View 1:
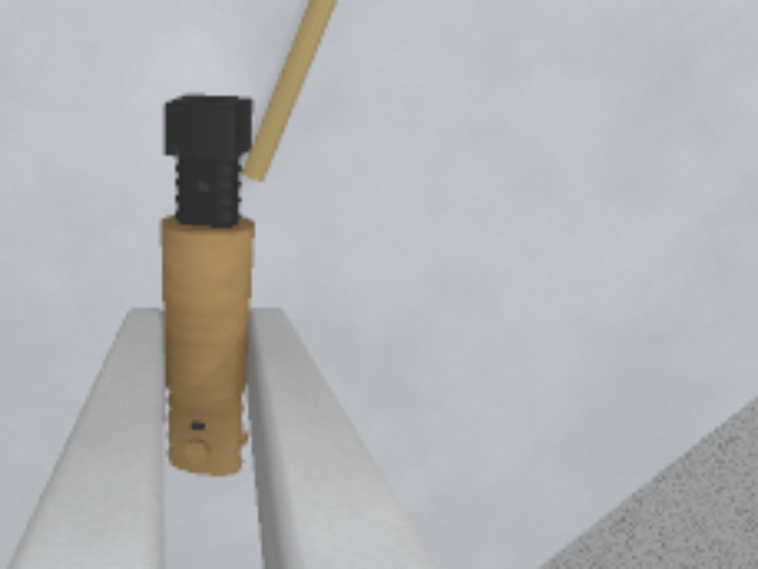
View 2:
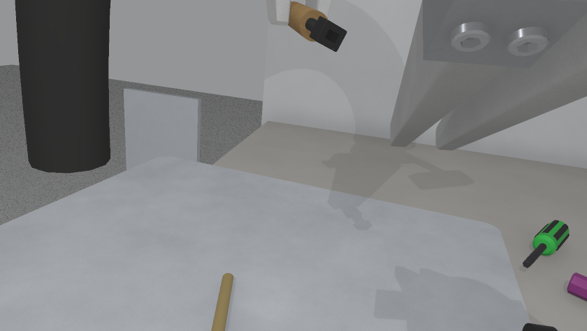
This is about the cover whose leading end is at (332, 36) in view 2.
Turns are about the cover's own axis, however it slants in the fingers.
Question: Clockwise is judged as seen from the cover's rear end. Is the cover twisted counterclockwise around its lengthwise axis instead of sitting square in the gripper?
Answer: Yes

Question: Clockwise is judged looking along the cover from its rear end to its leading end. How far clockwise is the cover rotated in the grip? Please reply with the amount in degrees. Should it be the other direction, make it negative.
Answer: -20

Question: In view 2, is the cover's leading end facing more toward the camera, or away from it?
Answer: Toward
